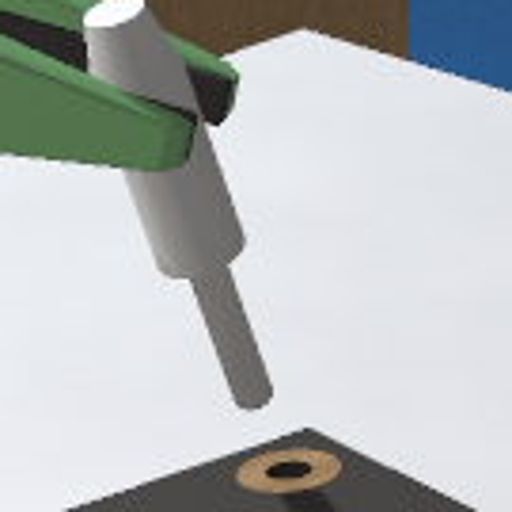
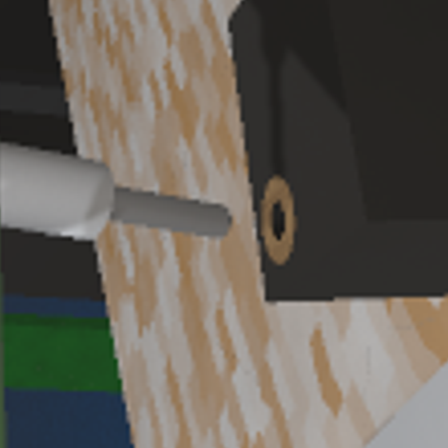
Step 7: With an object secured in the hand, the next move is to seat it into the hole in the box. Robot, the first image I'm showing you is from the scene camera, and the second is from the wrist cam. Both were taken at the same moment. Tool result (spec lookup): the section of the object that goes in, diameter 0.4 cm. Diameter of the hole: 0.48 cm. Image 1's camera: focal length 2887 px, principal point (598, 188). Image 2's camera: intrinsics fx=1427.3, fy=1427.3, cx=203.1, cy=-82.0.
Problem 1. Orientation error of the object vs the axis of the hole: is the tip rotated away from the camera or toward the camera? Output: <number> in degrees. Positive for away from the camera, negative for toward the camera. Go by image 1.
11.8
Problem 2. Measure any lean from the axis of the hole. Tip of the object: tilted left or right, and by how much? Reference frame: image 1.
Right by 11.9°
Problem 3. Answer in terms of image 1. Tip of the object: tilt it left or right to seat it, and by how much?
Left by 11.9°
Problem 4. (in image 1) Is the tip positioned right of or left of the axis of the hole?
Left
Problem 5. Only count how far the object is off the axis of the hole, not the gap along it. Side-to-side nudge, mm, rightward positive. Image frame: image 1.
2.6 mm
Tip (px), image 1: (256, 401)
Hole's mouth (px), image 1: (289, 470)
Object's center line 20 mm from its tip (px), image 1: (195, 235)
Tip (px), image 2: (225, 222)
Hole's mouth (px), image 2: (278, 220)
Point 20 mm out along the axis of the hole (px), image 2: (121, 222)
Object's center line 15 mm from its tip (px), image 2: (117, 203)
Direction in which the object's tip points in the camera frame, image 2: [0.83, 0.25, 0.50]
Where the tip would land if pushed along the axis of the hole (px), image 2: (286, 221)
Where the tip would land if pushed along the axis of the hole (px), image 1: (263, 475)
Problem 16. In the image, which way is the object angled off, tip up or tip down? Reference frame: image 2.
Tip down
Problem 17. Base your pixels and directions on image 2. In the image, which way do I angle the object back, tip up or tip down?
Tip up
